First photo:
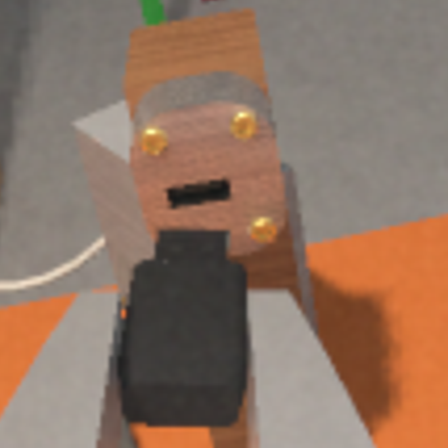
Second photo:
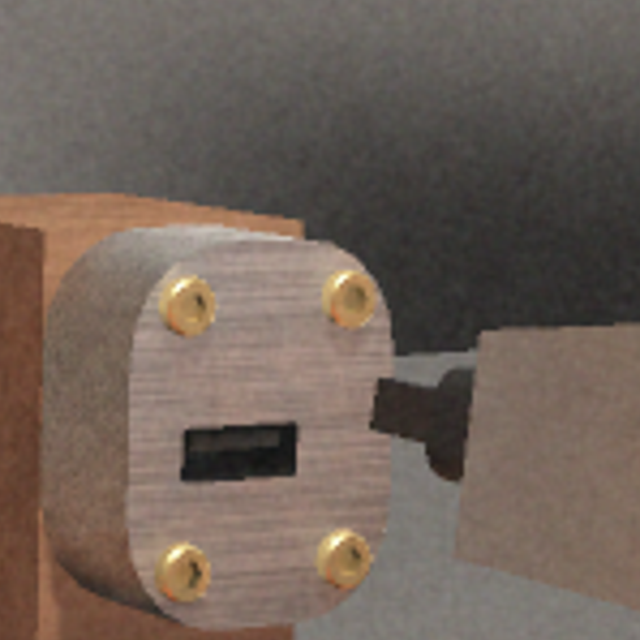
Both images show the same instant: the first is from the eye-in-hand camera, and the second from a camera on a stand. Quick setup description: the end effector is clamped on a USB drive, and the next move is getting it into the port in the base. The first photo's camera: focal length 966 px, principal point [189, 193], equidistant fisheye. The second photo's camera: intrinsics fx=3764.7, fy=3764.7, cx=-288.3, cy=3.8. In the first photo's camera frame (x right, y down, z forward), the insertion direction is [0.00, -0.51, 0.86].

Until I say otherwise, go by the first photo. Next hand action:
Tilt the USB drive's rear end 3 deg right, pivoting on its tip. Roll it 10 deg counterclockwise, as seen from its rear end. Move the USB drive 1.1 mm right and 7.1 mm farther from the camera. Then push it straight in.
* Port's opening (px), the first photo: [199, 193]
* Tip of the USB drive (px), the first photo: [193, 239]
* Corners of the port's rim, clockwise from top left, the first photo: [165, 188], [228, 177], [232, 199], [170, 209]
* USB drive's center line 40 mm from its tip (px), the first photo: [179, 404]
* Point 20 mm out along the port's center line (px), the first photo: [200, 251]
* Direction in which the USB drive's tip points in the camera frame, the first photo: [0.05, -0.52, 0.85]
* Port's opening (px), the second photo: [239, 452]
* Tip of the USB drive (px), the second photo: [431, 412]
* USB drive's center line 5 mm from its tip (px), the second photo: [467, 420]
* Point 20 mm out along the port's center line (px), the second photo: [376, 486]
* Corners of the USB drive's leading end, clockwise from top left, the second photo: [376, 375], [495, 394], [486, 448], [367, 430]
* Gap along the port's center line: 27.0 mm
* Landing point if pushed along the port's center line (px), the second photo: [243, 371]
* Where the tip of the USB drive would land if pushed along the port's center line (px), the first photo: [192, 161]
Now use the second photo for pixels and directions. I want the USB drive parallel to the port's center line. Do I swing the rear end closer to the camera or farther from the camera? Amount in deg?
Farther, 3 deg
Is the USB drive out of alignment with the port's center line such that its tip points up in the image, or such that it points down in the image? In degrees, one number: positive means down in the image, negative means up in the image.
-1
